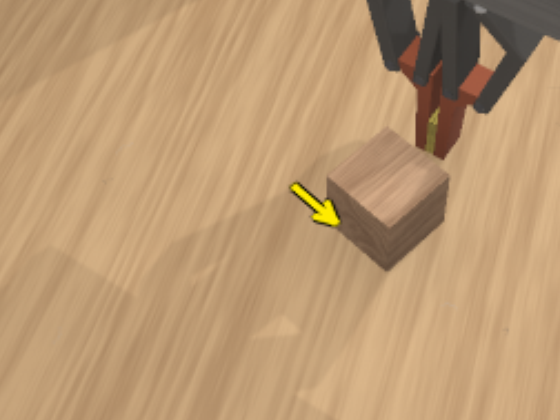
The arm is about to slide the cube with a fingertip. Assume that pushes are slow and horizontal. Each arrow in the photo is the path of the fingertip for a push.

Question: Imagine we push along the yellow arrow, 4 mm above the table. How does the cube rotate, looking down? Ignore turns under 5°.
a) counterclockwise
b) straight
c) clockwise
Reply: a
